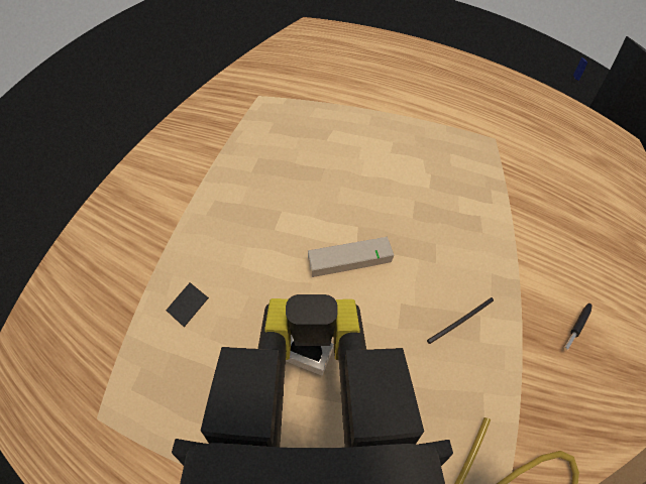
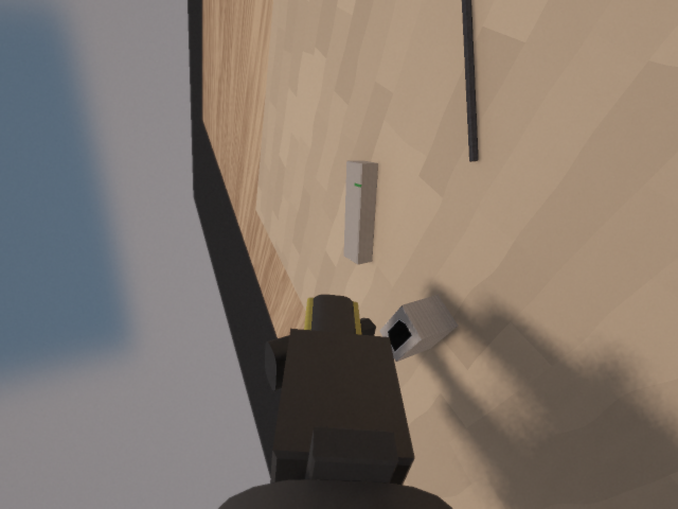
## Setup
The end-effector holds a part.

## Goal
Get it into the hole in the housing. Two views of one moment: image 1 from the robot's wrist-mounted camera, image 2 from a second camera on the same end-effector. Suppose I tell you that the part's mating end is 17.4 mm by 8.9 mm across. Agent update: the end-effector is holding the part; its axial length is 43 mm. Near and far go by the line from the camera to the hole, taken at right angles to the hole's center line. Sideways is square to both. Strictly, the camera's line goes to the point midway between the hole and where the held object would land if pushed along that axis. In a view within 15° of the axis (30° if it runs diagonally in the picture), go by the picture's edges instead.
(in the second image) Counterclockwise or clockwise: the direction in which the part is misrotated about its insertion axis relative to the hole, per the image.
counterclockwise
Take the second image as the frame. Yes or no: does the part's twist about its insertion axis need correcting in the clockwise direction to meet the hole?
Yes
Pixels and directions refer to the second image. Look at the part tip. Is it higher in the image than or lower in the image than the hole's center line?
higher
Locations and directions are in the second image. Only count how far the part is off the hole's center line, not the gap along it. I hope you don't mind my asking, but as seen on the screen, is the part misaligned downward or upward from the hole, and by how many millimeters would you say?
Upward, 4 mm
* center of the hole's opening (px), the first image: (306, 348)
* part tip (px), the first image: (312, 337)
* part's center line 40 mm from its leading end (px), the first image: (311, 311)
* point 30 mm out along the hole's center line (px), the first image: (304, 334)
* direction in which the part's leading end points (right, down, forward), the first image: [-0.02, 0.52, 0.85]
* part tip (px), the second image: (367, 335)
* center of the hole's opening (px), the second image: (398, 334)
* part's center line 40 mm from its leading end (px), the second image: (278, 363)
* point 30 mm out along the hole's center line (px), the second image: (340, 354)
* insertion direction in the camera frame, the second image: [0.87, -0.16, 0.47]
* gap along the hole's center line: 16 mm
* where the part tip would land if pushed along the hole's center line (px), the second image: (396, 325)
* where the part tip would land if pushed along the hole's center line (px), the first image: (313, 344)
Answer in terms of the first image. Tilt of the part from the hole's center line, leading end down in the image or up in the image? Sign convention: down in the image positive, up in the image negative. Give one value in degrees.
0
